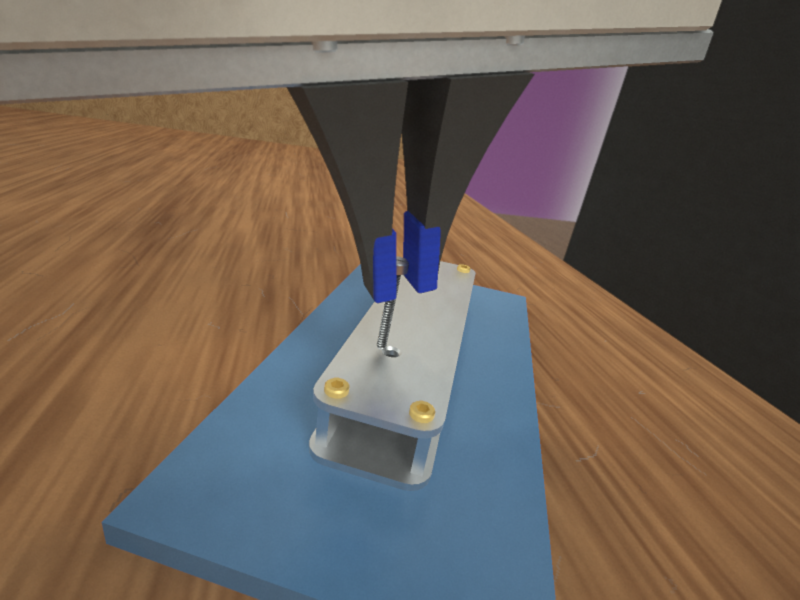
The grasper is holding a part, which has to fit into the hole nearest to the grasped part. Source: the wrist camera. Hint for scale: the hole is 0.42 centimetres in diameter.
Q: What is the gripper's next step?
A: Shift the part 3 mm right and 1 mm to the far side. Then slide it straight in.
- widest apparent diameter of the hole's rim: 15 px
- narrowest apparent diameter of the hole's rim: 8 px
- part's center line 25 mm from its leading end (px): (397, 265)
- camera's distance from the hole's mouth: 12.1 cm
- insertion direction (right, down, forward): [-0.15, 0.89, 0.42]
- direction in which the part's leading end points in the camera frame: [-0.18, 0.87, 0.45]
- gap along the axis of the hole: 2 mm
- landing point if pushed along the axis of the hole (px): (380, 351)
